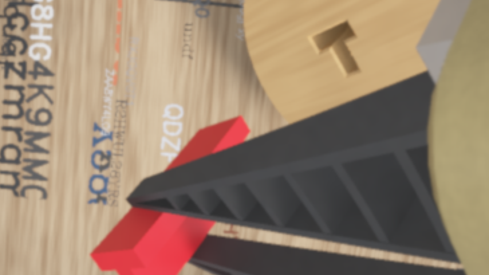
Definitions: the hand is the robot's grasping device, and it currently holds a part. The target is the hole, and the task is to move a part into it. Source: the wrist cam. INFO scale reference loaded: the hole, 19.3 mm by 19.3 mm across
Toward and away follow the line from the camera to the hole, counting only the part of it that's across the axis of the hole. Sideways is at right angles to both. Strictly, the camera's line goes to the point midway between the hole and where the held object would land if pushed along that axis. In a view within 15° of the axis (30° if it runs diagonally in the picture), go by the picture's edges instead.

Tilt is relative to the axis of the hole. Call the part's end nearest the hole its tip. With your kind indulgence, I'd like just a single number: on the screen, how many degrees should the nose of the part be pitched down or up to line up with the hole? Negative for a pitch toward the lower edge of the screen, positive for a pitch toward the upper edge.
-6°
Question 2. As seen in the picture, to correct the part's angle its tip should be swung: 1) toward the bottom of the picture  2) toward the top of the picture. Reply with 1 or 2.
1
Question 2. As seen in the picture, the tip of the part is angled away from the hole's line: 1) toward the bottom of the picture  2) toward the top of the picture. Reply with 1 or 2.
2
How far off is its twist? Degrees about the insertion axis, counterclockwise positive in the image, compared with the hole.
-4
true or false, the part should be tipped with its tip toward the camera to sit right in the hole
true
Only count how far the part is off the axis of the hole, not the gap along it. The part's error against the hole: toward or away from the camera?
Away
